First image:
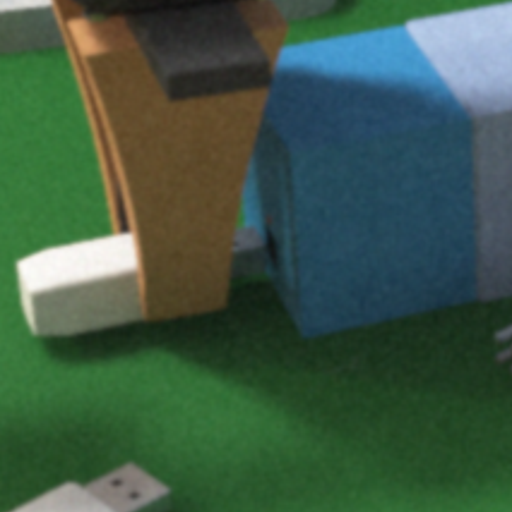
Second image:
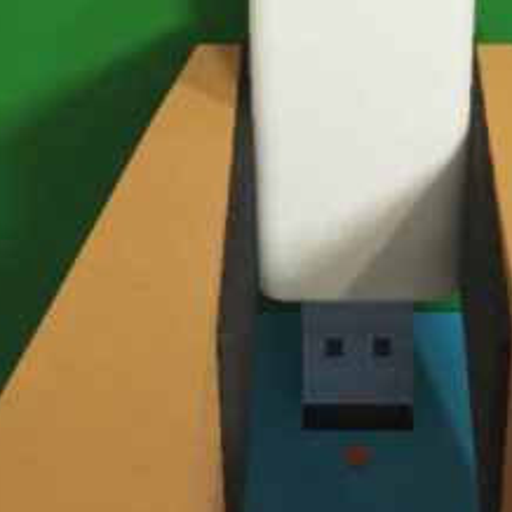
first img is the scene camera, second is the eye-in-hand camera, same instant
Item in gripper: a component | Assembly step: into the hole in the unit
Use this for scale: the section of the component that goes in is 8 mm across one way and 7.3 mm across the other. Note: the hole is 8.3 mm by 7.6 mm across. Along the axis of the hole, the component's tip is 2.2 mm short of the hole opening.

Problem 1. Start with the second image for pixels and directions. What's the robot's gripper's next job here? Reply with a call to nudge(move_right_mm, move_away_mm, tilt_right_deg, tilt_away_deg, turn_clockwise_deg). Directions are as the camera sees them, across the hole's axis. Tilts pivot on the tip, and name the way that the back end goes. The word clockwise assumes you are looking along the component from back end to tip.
nudge(0.0, 0.0, 0, 0, 0)
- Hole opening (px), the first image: (271, 247)
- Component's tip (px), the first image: (261, 250)
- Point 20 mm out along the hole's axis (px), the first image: (175, 267)
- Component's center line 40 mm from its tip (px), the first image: (65, 291)
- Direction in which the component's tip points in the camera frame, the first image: [0.91, -0.19, 0.37]
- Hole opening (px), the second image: (357, 394)
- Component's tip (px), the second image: (357, 372)
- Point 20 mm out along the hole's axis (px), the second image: (358, 181)
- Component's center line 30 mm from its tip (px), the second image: (359, 32)
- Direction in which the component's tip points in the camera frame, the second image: [0.00, 0.88, 0.47]
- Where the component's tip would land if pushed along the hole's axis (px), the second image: (356, 394)
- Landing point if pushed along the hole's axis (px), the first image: (272, 247)
